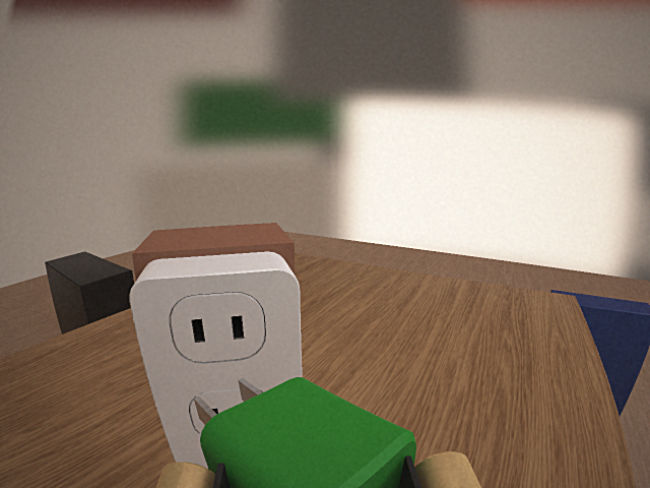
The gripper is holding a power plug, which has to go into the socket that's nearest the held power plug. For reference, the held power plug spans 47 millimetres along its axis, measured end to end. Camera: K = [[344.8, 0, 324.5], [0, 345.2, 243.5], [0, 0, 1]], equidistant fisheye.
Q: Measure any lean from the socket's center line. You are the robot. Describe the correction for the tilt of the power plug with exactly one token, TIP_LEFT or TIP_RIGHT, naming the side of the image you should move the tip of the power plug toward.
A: TIP_RIGHT
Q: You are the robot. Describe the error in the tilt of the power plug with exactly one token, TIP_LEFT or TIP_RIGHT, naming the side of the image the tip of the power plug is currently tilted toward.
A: TIP_LEFT
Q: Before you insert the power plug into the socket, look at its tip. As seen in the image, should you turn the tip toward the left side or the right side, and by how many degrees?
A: The right side, 27 degrees
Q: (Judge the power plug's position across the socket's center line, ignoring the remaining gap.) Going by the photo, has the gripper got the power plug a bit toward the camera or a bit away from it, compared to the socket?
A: A bit away from the camera, 5 mm.
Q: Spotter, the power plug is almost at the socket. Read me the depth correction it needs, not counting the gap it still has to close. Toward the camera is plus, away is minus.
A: +5 mm
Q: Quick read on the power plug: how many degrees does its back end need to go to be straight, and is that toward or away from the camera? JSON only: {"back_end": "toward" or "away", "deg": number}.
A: {"back_end": "away", "deg": 8}
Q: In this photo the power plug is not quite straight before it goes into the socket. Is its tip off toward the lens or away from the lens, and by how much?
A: Away from the lens, 8°
